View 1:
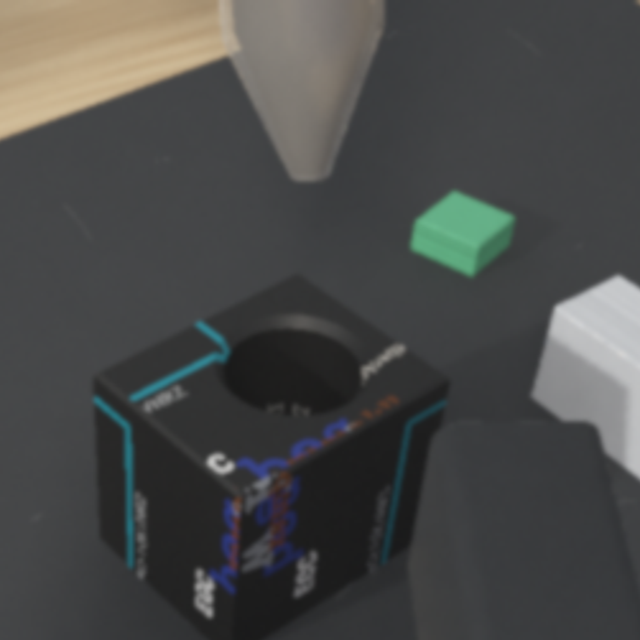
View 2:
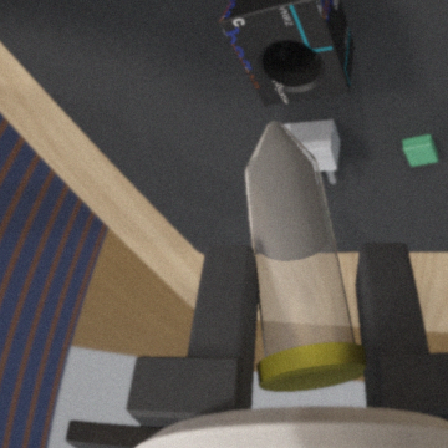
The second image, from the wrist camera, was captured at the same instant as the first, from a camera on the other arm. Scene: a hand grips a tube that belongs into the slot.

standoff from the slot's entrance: 39 mm
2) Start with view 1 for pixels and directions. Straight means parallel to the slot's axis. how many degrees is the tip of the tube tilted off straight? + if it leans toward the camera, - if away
+13°
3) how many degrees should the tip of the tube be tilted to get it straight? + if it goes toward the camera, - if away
-13°
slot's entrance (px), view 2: (290, 67)
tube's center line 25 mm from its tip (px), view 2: (283, 177)
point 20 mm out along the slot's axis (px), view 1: (302, 272)
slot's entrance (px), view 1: (293, 363)
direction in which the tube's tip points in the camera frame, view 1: [0.11, 0.82, 0.57]
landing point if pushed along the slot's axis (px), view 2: (290, 66)
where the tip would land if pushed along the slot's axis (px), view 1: (292, 363)
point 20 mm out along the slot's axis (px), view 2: (283, 95)
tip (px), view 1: (310, 175)
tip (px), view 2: (275, 127)
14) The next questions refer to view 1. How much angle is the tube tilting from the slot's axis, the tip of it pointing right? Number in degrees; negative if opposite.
8
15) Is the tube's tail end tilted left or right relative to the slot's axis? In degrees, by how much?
left, 8°
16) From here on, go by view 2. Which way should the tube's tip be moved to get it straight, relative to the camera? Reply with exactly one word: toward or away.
toward
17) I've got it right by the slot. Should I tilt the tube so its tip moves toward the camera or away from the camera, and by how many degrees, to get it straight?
Tip toward the camera, 5°
